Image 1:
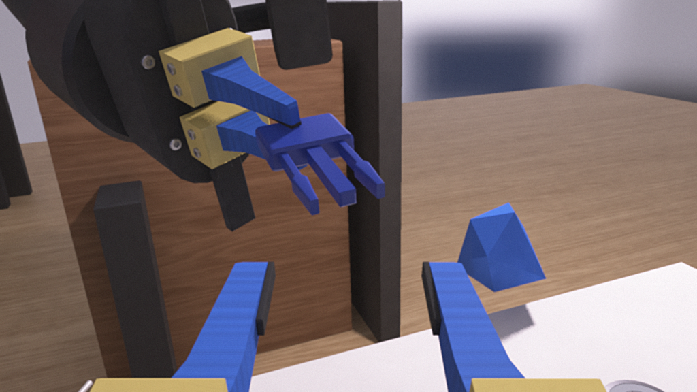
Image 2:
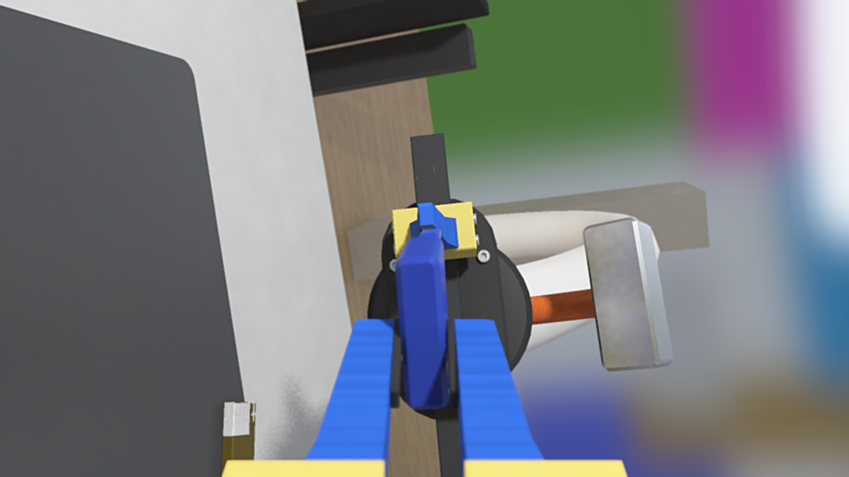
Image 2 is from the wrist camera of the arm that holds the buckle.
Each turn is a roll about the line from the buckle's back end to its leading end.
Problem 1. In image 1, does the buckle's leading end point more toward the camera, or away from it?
Toward
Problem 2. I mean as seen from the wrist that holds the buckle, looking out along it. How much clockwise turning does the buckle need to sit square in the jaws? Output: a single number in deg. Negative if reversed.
+4
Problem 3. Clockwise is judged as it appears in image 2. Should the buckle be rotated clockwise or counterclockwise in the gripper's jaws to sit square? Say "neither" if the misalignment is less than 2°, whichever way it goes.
Clockwise
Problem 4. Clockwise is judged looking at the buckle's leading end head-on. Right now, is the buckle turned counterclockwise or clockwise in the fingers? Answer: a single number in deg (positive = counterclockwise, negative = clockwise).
-4
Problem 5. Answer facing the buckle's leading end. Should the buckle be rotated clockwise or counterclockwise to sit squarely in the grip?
Counterclockwise
